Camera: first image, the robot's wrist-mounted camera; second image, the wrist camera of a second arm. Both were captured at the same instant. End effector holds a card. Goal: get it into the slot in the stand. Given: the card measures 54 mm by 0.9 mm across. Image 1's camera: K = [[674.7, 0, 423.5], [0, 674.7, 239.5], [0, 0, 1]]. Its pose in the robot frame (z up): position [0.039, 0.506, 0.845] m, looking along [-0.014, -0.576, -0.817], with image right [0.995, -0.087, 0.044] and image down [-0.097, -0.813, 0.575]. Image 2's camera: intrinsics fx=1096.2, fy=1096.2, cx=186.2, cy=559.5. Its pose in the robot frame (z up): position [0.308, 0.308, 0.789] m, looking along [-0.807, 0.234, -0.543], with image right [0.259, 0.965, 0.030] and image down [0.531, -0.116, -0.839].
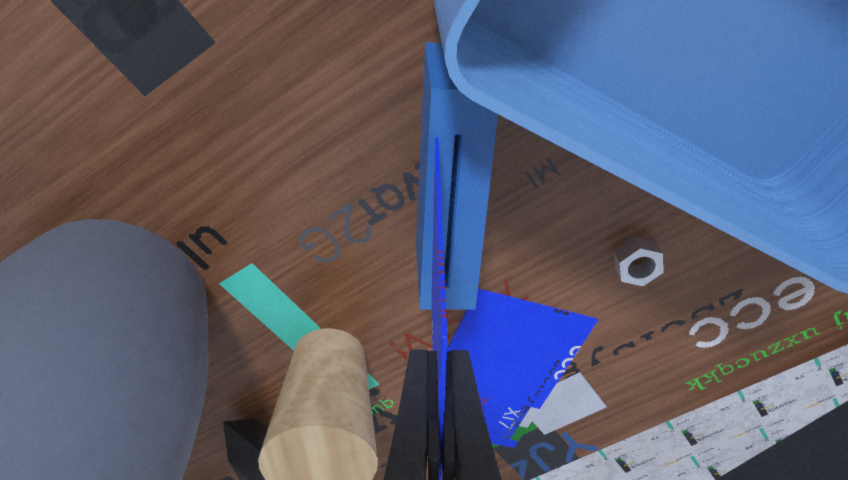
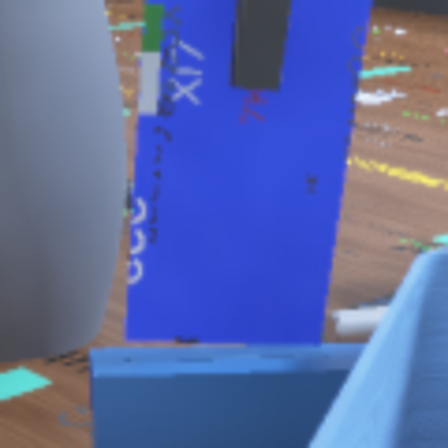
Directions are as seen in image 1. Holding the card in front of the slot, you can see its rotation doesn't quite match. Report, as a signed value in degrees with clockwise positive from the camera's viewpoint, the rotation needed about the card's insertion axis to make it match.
+1.7 degrees

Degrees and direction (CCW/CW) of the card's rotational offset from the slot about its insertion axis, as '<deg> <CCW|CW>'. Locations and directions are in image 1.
1.7 CCW

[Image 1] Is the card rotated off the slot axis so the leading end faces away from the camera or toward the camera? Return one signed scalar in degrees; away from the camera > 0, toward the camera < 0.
3.8

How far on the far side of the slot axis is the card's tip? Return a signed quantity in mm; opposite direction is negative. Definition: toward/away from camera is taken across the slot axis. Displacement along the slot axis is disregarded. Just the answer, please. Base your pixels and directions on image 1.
-0.8

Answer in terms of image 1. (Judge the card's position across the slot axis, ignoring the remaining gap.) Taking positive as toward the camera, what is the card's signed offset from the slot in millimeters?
+0.8 mm

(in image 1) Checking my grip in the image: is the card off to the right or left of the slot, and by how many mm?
Left, 5.0 mm

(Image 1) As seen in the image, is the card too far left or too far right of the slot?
Too far left

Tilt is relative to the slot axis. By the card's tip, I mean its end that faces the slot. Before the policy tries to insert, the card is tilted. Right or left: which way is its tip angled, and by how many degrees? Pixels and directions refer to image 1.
Right, 2.1 degrees

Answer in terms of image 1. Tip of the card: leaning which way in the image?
Right
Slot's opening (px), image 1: (451, 218)
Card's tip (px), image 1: (434, 221)
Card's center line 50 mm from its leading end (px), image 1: (437, 327)
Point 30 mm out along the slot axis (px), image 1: (459, 280)
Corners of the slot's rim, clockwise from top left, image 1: (454, 138), (459, 139), (447, 286), (443, 286)
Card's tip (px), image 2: (223, 343)
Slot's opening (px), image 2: (226, 357)
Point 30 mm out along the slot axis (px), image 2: (232, 245)
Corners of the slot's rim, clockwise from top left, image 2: (127, 358), (321, 353), (323, 355), (128, 360)
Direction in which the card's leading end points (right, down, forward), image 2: [-0.08, 0.87, 0.49]
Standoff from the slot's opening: 1.8 mm
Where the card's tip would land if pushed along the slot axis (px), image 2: (223, 349)
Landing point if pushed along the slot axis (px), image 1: (434, 217)

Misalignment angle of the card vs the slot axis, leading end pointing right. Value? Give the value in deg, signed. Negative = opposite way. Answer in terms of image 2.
-2.9

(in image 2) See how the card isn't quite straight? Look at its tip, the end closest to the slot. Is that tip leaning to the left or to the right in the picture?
Left
